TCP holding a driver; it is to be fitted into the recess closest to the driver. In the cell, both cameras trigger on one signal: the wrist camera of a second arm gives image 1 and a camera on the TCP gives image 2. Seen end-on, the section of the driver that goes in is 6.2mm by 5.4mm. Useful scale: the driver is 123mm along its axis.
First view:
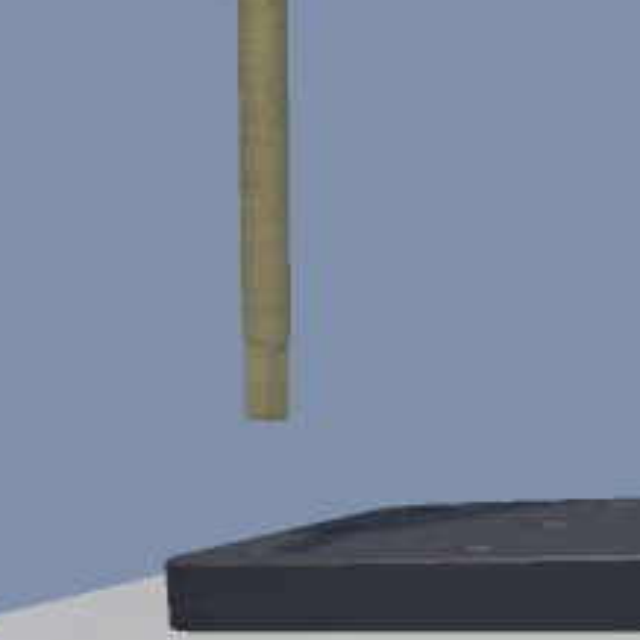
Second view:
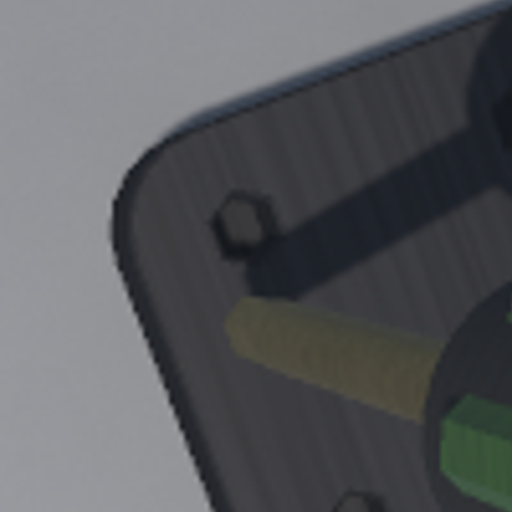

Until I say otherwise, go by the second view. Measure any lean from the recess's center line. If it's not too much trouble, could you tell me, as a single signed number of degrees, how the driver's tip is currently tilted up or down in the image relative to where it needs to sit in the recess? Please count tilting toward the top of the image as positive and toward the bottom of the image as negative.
+4°
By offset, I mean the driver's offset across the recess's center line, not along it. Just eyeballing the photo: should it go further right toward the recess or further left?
It should go further right.
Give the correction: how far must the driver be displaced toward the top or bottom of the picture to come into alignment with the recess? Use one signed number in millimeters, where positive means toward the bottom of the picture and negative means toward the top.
-10 mm
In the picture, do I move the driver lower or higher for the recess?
Move it higher in the picture.
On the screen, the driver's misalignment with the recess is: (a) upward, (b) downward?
(b) downward
